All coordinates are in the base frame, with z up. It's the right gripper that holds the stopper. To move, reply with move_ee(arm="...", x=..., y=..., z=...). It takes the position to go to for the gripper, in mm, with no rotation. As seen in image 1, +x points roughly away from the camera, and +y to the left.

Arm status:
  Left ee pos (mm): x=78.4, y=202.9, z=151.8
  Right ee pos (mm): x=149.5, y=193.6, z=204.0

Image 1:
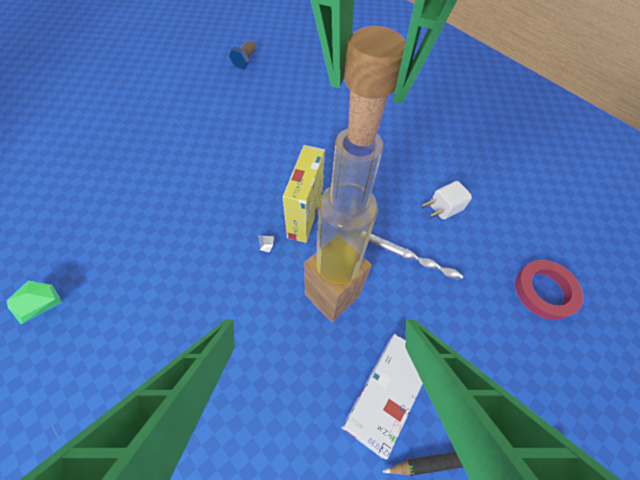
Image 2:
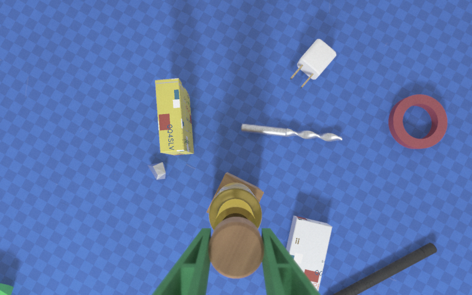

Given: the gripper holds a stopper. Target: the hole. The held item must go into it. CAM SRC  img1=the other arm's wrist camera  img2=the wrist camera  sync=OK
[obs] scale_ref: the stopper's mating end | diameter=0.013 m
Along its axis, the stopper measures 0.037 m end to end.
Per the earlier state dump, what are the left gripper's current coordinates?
x=78.4, y=202.9, z=151.8

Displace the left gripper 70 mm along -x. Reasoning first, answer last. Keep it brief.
Now at x=78.4, y=202.9, z=151.8
Move by x=-70.0, y=0.0, z=0.0
x: 78.4 - 70.0 = 8.4
y: 202.9 + 0.0 = 202.9
z: 151.8 + 0.0 = 151.8
Answer: move_ee(arm="left", x=8.4, y=202.9, z=151.8)
